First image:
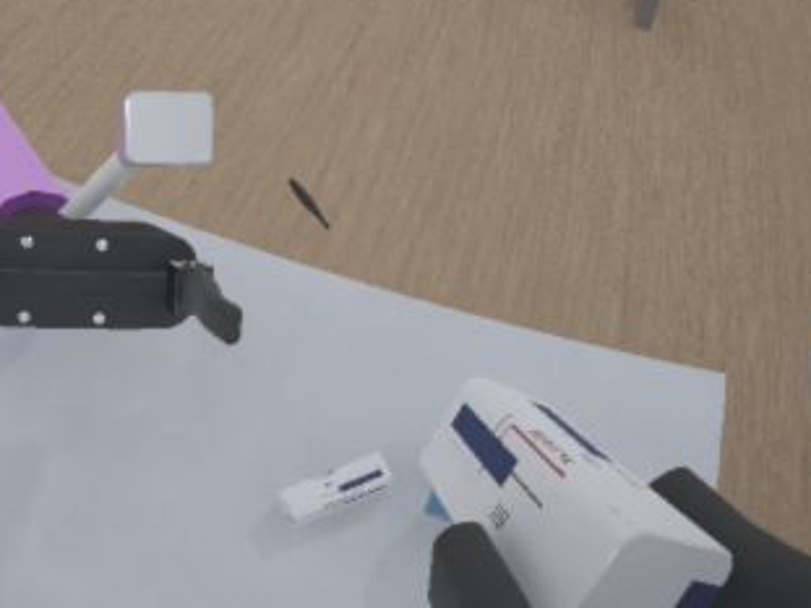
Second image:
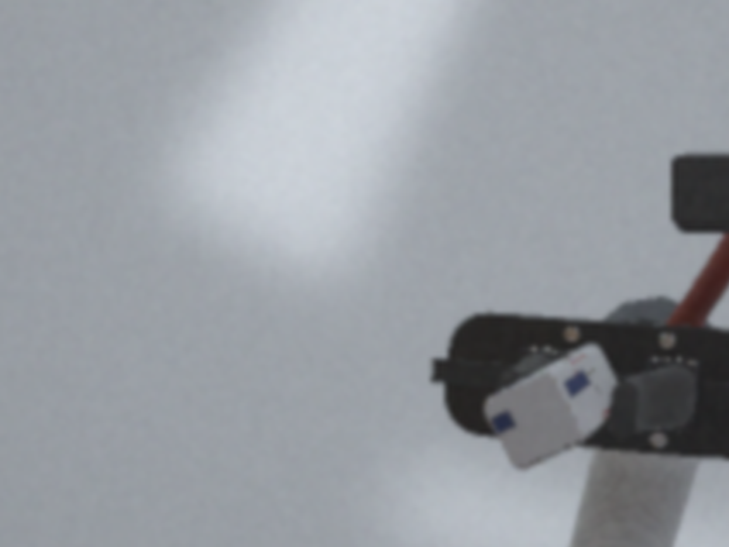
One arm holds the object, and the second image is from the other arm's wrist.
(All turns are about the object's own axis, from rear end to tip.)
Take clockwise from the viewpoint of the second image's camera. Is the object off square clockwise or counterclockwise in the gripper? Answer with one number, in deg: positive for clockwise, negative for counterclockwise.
-31

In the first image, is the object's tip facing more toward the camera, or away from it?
away

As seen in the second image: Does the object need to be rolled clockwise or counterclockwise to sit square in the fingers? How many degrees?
clockwise, 31°

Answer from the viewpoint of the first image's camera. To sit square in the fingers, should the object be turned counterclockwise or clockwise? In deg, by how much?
counterclockwise, 31°
